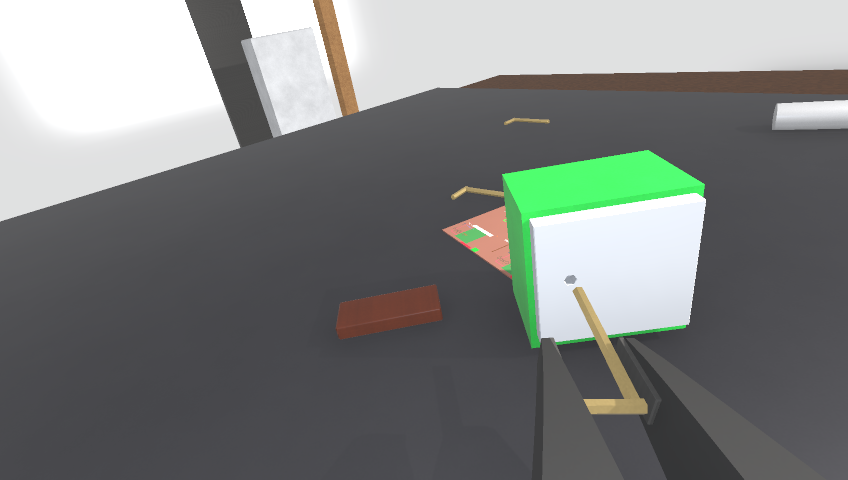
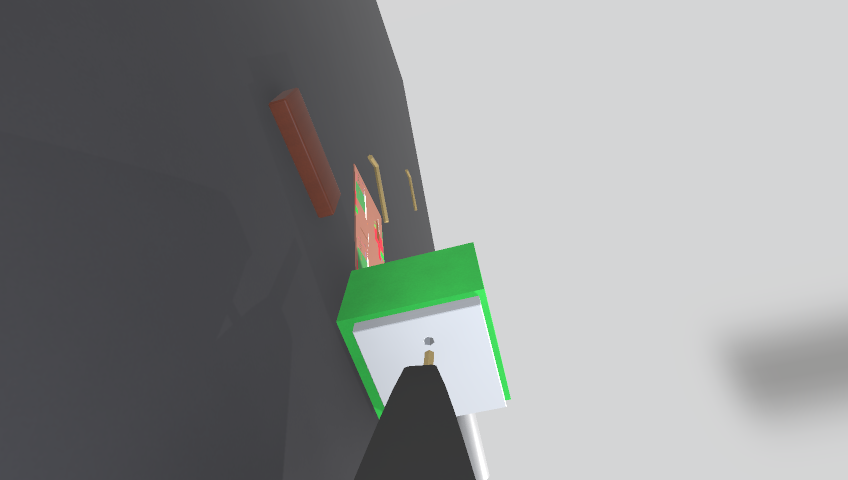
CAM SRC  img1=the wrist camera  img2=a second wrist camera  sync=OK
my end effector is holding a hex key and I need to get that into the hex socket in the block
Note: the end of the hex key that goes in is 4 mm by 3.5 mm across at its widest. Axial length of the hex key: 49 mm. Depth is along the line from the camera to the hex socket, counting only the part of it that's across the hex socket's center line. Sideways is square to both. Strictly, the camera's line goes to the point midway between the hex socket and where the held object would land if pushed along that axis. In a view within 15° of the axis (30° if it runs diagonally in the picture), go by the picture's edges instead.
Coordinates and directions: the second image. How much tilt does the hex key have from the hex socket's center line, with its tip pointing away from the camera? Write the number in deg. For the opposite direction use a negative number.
-1

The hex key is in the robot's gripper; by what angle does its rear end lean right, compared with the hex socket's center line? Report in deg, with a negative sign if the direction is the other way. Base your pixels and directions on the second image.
-4

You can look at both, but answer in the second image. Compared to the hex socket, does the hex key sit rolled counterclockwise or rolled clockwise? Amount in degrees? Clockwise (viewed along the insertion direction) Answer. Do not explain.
Clockwise, 10°

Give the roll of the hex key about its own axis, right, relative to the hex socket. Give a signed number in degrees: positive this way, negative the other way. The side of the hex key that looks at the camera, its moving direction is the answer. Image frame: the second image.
10
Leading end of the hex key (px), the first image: [577, 290]
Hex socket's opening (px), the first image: [570, 280]
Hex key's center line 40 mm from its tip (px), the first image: [624, 383]
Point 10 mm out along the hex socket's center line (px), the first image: [579, 296]
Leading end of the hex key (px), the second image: [429, 353]
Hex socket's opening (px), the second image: [428, 341]
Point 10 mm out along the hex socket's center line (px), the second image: [429, 358]
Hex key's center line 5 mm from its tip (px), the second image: [428, 362]
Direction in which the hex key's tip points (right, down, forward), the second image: [0.07, -0.45, 0.89]
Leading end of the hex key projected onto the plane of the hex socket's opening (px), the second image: [429, 342]
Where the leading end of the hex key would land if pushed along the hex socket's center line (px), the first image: [572, 279]
